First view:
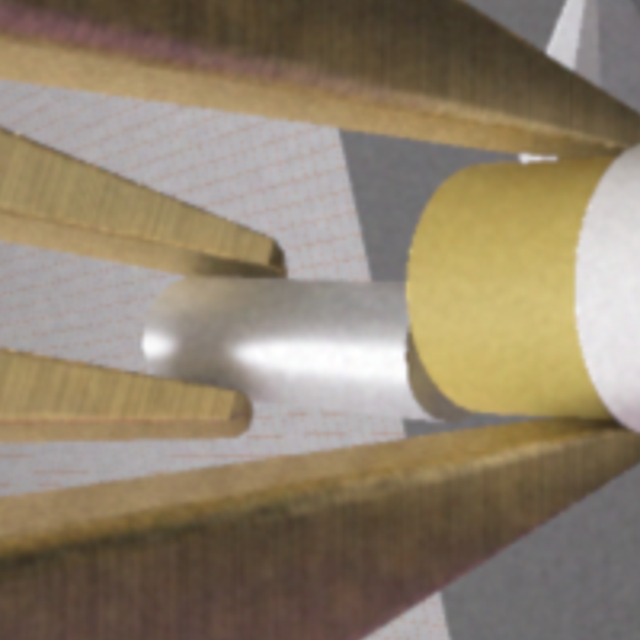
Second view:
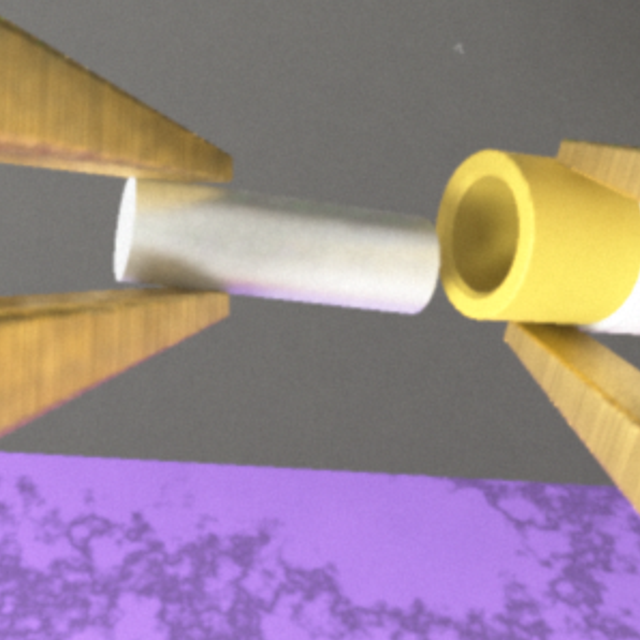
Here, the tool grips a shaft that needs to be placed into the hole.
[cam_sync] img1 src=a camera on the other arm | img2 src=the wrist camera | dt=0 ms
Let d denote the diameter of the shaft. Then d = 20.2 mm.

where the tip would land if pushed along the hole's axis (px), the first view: [509, 354]
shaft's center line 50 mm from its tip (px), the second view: [181, 234]
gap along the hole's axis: 9.8 mm
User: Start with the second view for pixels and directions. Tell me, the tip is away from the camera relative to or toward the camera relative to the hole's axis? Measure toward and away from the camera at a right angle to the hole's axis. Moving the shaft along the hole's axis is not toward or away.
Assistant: away
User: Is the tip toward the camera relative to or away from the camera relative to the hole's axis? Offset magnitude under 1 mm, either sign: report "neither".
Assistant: away
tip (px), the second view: [416, 264]
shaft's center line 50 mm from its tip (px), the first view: [237, 338]
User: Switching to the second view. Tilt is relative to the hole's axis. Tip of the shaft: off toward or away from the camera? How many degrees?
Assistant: Toward, 4.2°
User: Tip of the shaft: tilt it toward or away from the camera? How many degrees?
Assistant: Away, 4.2°
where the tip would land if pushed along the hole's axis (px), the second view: [456, 267]
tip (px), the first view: [455, 353]
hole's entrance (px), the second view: [479, 233]
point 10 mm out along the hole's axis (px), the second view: [436, 230]
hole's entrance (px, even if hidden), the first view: [489, 287]
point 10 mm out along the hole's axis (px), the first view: [433, 287]
